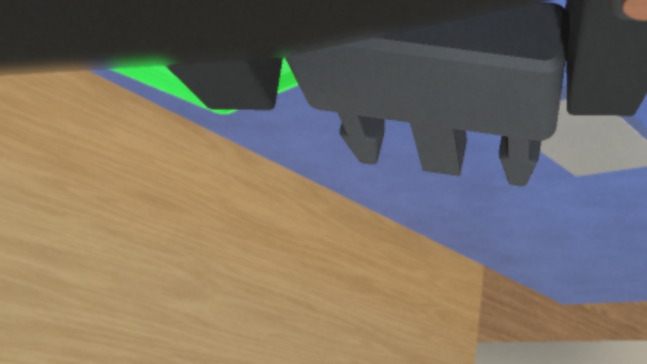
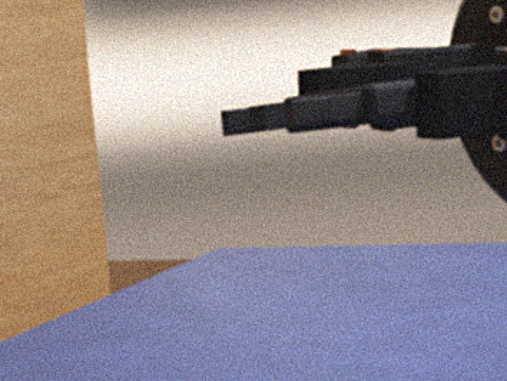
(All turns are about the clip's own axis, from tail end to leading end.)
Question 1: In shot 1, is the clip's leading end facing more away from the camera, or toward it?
away
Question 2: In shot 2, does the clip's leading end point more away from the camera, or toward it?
toward
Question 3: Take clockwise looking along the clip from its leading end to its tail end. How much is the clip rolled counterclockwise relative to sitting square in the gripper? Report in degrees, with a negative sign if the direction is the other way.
8
